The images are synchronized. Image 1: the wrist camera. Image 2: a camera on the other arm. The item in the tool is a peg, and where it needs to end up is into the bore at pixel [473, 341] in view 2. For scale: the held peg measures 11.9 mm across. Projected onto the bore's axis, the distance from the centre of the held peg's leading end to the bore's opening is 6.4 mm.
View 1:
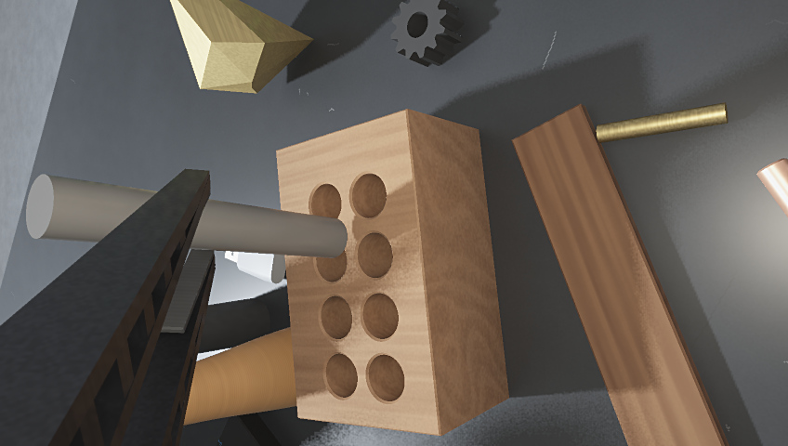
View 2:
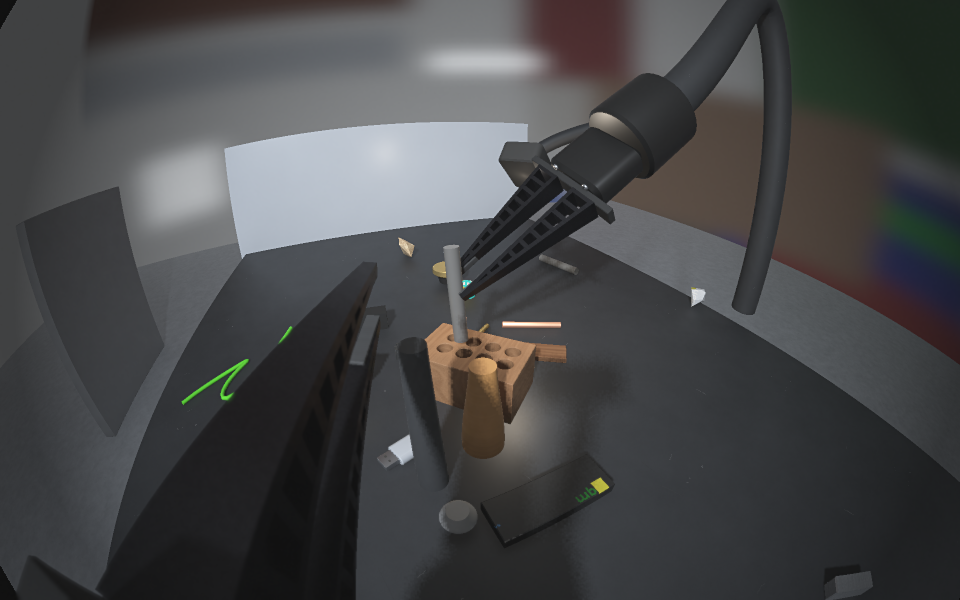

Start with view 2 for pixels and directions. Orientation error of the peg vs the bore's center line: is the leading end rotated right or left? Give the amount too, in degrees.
3.9° right
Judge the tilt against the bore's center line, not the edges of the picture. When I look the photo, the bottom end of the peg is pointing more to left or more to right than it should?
right
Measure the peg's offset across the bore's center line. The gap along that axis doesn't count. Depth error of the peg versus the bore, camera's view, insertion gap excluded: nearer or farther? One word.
nearer
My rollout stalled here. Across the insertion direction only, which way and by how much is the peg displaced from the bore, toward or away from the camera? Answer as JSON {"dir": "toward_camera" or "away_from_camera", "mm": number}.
{"dir": "toward_camera", "mm": 5.6}
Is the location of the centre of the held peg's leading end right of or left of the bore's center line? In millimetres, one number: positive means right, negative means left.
-10.1
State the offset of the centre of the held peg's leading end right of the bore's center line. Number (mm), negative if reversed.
-10.1
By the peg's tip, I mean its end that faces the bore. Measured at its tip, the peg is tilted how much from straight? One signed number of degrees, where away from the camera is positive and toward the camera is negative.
-3.5°
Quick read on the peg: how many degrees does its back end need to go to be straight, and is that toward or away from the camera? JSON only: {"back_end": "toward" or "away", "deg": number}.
{"back_end": "toward", "deg": 3.5}
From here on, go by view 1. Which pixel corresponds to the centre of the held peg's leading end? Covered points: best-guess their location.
[332, 238]
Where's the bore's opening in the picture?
[373, 255]
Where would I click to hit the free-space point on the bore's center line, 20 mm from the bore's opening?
[324, 258]
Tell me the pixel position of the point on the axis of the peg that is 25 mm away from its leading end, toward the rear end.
[266, 230]
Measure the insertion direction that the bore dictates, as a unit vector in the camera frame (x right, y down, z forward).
[0.61, 0.01, 0.79]
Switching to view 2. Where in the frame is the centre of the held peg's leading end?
[461, 339]
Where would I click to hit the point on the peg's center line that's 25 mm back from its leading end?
[458, 311]
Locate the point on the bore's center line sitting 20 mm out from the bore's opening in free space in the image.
[473, 321]
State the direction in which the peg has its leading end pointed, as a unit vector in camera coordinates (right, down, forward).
[0.06, 0.92, 0.39]
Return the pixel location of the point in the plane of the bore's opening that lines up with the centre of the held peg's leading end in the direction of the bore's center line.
[461, 345]
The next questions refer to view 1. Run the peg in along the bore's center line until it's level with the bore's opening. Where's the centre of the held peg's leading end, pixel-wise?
[347, 237]
